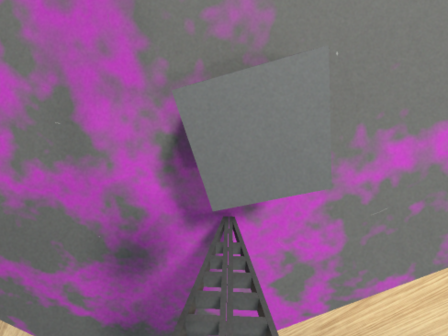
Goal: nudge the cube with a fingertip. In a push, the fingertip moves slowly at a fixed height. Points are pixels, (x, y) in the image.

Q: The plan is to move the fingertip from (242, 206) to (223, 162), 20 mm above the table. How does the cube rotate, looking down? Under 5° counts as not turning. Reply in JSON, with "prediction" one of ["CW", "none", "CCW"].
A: {"prediction": "CW"}

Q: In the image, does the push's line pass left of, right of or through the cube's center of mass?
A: Left of it

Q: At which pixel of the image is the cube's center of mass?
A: (253, 128)

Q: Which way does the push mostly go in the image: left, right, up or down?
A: up
